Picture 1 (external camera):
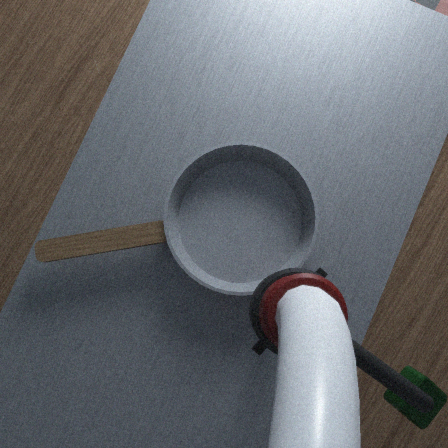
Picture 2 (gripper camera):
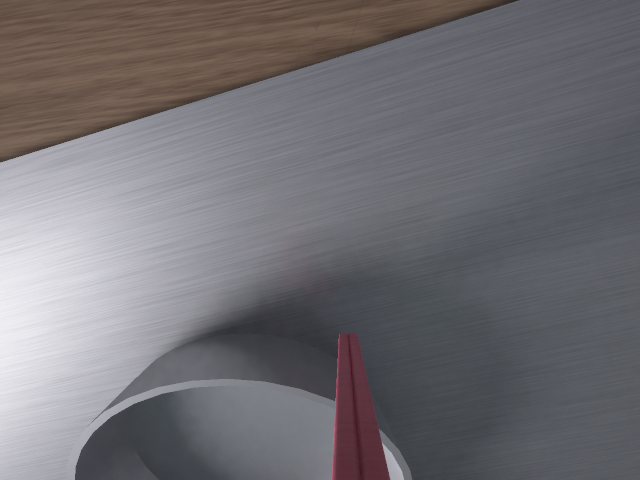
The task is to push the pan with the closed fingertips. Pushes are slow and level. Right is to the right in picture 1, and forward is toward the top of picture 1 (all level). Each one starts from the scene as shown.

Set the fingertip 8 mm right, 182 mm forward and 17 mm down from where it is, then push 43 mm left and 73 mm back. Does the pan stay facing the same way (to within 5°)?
Yes.

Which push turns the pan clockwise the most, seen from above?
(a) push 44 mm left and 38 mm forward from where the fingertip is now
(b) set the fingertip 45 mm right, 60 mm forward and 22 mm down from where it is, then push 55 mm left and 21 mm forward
(a)

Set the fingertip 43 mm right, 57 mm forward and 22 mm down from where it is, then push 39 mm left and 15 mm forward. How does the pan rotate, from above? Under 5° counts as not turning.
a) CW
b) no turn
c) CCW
b

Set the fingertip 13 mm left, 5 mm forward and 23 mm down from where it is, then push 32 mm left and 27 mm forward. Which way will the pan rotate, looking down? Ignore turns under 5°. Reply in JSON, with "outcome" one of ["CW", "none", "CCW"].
{"outcome": "CW"}

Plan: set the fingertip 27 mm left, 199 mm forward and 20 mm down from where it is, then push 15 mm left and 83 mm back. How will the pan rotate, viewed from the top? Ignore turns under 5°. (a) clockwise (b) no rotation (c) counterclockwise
b

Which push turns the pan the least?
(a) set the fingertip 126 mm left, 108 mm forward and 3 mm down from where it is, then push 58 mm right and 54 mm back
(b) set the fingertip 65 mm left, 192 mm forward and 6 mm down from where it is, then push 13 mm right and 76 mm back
(b)
